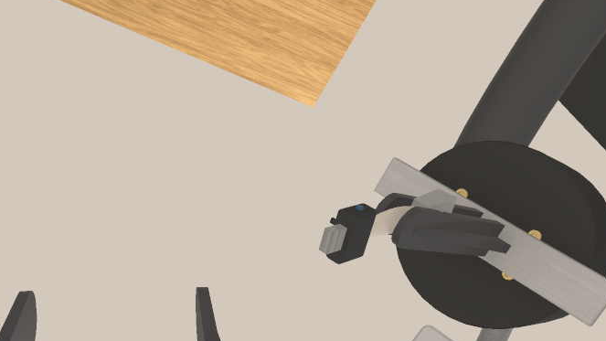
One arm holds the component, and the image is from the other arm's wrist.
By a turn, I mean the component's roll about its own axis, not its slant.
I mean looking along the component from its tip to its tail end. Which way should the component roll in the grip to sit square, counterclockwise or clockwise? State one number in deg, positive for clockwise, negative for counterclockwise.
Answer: 6
